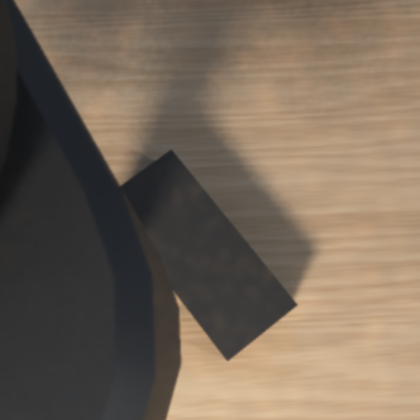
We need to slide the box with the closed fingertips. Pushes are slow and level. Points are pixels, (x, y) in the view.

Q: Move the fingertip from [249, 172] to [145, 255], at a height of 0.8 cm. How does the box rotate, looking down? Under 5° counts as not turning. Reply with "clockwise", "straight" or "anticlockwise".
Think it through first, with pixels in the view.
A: In the view, it goes mostly left.
The center of mass is at [199, 256].
The push's line passes above the center of mass.
Pushing left, above the center of mass, turns it counterclockwise.
Answer: anticlockwise
